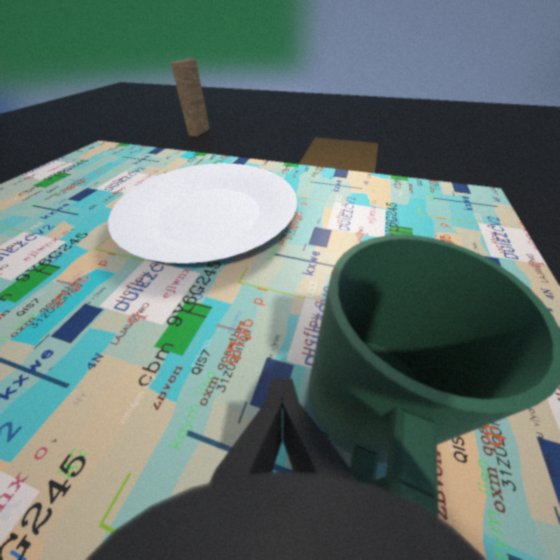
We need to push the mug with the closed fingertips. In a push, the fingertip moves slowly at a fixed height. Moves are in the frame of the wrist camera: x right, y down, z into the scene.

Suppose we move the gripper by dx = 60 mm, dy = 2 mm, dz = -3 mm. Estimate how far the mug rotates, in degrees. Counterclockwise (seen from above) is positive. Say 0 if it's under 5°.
25

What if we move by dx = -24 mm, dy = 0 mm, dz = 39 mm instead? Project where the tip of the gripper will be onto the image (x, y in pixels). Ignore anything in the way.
[246, 369]

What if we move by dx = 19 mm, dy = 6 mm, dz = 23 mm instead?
[310, 387]

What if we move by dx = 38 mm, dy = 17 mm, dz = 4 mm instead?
[349, 421]

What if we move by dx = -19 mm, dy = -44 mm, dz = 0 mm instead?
[246, 314]

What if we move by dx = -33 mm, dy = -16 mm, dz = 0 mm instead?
[221, 366]

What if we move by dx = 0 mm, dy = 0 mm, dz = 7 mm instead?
[281, 389]

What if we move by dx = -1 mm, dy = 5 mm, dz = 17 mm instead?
[279, 391]

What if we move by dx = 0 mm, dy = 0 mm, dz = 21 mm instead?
[281, 379]
